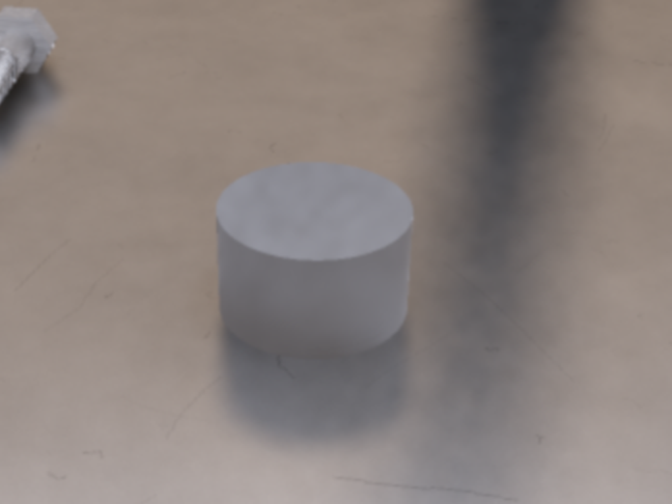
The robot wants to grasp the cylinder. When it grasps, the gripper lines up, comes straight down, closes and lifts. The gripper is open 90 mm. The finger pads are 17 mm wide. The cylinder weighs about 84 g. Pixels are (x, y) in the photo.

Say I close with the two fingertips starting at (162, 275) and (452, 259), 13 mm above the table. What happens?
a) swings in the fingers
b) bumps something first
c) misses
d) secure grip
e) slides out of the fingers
d
